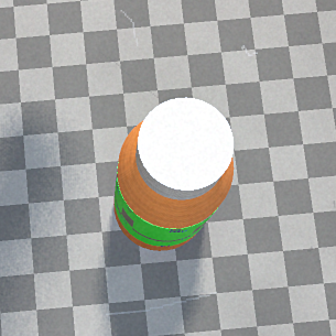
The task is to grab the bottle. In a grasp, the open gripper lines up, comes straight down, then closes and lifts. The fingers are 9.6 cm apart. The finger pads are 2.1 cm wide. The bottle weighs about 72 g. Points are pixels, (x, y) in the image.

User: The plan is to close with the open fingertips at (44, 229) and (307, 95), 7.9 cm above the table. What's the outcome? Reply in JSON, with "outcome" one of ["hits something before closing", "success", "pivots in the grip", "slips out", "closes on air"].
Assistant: {"outcome": "success"}
